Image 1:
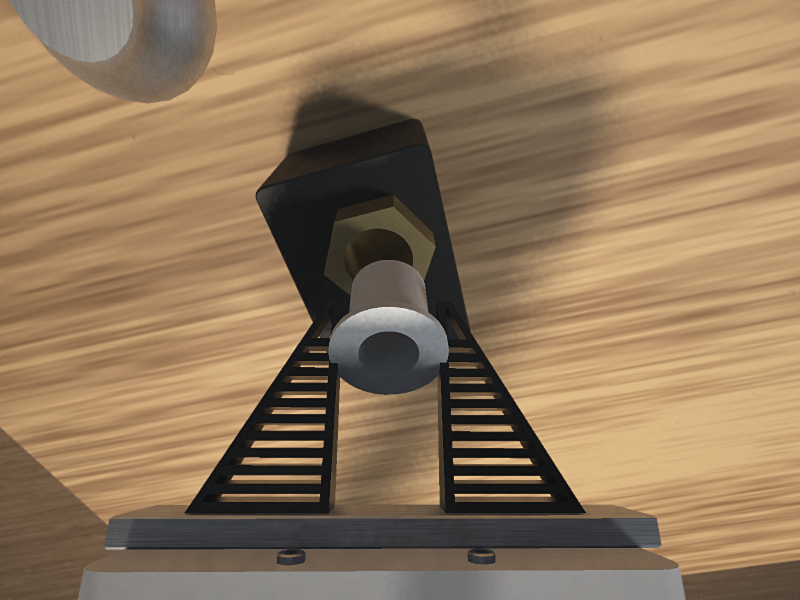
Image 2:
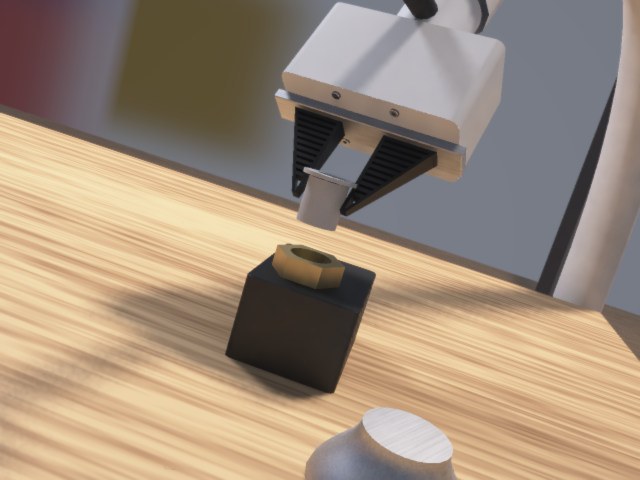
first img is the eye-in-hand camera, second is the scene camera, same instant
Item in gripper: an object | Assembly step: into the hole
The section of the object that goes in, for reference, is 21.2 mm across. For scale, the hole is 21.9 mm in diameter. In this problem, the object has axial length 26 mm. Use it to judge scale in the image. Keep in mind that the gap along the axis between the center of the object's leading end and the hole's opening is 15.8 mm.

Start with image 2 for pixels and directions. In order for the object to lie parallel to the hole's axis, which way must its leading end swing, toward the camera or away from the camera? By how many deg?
away, 4°

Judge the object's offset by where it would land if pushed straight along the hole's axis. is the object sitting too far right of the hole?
no

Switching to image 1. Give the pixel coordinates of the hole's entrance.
(378, 260)

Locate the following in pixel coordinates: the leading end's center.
(388, 291)

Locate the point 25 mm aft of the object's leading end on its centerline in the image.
(388, 351)

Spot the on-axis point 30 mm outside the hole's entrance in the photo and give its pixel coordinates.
(375, 314)

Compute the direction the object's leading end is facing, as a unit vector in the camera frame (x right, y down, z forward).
[-0.02, -0.59, 0.80]

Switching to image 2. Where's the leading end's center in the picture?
(315, 224)

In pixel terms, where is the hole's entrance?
(311, 255)

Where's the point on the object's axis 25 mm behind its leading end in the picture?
(330, 177)

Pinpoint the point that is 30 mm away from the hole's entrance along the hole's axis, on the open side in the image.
(327, 200)

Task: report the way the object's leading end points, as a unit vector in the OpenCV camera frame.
[-0.31, 0.94, 0.13]

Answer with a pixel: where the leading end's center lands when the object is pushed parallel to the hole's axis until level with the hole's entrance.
(307, 252)

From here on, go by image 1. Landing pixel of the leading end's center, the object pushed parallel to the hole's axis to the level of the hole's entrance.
(389, 265)

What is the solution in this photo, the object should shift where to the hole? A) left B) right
A

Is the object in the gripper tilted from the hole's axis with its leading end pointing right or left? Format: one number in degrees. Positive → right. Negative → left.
-1
